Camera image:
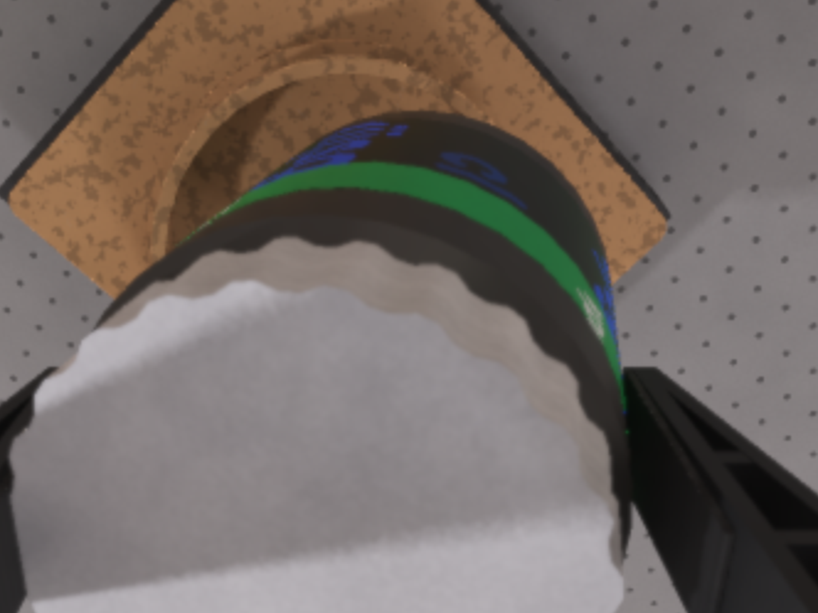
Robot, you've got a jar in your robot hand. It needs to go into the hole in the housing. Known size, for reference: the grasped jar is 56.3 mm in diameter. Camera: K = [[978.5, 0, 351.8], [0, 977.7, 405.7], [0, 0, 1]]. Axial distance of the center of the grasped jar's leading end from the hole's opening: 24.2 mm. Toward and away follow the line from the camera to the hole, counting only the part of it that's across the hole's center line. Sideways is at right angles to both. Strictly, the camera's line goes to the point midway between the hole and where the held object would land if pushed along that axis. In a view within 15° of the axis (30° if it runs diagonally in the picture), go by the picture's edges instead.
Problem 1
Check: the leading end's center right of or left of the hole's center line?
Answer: Right
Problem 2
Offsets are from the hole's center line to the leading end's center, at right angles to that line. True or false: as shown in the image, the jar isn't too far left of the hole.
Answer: True
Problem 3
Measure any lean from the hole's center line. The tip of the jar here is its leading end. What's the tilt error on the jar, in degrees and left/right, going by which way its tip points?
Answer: 16° right
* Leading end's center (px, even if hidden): (420, 298)
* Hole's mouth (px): (347, 262)
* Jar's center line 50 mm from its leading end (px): (354, 449)
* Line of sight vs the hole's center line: 15°
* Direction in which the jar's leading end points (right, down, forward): [0.20, -0.42, 0.88]
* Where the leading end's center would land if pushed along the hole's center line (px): (400, 260)
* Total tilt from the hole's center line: 16°
